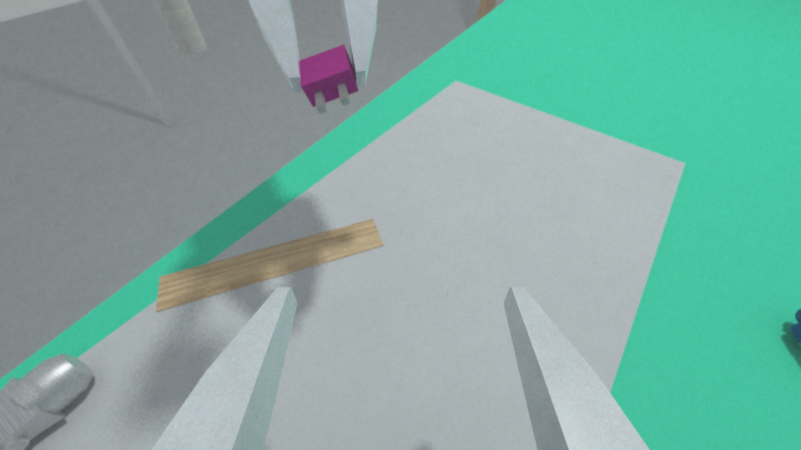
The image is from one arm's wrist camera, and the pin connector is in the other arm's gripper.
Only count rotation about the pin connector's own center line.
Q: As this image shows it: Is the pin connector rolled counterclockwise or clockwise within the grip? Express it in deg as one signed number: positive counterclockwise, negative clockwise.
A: +15.2
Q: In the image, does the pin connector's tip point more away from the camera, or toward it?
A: toward
